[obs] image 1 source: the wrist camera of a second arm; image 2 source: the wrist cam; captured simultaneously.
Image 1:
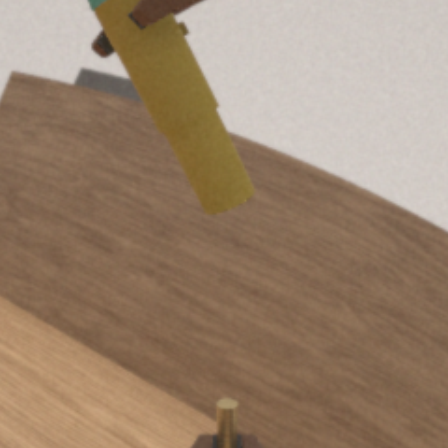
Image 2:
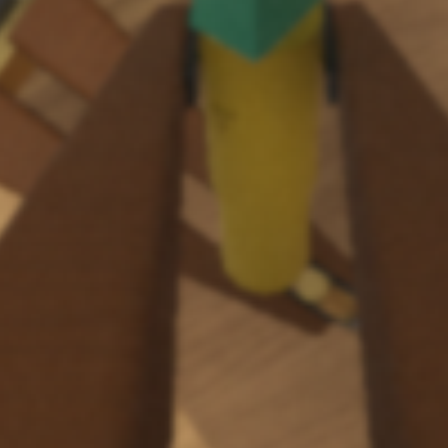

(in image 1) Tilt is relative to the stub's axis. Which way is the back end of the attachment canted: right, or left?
It's canted left.
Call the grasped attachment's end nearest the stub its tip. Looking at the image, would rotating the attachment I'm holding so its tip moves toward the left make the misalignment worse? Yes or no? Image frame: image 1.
No
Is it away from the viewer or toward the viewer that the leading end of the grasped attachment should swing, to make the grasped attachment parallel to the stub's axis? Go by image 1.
Toward
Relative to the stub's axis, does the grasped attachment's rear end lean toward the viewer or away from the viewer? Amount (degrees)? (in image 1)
7° toward
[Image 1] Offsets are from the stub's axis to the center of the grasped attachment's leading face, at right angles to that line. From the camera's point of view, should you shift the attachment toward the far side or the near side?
The near side
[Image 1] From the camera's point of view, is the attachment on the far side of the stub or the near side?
The far side
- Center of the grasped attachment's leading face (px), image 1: (230, 202)
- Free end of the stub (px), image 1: (227, 403)
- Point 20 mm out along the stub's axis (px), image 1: (227, 340)
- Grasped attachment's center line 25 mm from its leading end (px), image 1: (187, 115)
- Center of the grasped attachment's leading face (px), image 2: (265, 256)
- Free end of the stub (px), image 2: (312, 285)
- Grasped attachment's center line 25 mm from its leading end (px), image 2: (263, 166)
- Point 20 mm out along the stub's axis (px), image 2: (296, 274)
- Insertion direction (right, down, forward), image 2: [0.15, 0.32, 0.93]
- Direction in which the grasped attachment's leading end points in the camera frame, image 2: [-0.02, 0.68, 0.73]
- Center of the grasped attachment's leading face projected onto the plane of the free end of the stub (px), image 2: (317, 291)
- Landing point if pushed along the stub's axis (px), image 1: (228, 400)
